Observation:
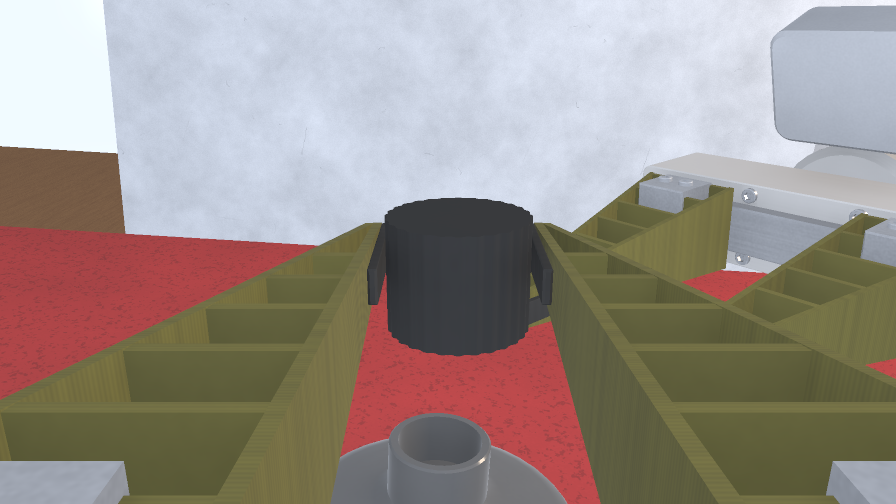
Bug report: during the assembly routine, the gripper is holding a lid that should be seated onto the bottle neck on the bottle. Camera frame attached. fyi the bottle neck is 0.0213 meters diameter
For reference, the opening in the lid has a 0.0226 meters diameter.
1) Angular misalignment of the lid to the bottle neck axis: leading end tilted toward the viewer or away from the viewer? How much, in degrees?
0°
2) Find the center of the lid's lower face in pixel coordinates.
[458, 324]
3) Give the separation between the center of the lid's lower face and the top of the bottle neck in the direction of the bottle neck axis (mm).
26.6
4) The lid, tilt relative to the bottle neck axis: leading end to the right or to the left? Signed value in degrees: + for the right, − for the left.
3
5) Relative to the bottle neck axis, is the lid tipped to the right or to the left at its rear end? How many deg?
3° left
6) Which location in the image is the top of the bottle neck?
[440, 439]
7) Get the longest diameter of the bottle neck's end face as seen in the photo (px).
98
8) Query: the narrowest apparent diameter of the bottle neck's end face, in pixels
57
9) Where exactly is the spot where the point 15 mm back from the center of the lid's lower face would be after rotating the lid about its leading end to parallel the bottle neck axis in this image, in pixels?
[463, 251]
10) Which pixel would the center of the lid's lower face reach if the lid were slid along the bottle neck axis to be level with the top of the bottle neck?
[450, 440]
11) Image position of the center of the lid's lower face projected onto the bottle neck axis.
[447, 323]
